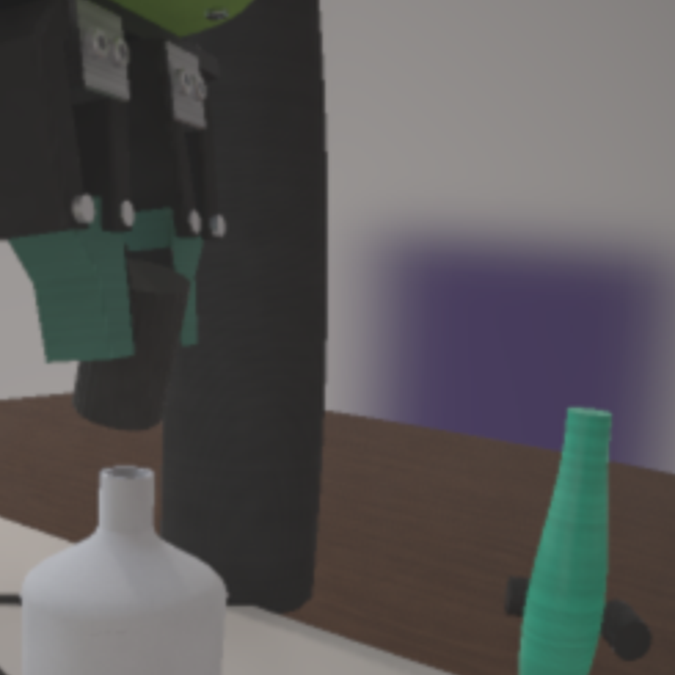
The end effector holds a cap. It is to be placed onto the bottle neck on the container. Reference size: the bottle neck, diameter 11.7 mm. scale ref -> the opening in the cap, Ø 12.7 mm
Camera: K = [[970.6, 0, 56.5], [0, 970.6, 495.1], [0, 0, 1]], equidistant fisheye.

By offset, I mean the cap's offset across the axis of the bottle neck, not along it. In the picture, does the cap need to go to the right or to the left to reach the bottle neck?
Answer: It needs to go to the right.
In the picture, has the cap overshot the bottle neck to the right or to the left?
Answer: It has overshot to the left.
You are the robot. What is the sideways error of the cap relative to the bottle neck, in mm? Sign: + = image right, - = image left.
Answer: -2.3 mm
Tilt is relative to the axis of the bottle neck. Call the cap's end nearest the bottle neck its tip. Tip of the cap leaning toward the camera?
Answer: No
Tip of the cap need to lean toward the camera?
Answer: Yes
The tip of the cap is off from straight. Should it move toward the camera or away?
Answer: toward
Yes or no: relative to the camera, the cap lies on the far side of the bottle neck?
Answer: No
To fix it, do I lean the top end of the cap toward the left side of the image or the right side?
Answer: Left side
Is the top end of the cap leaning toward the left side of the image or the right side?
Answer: Right side
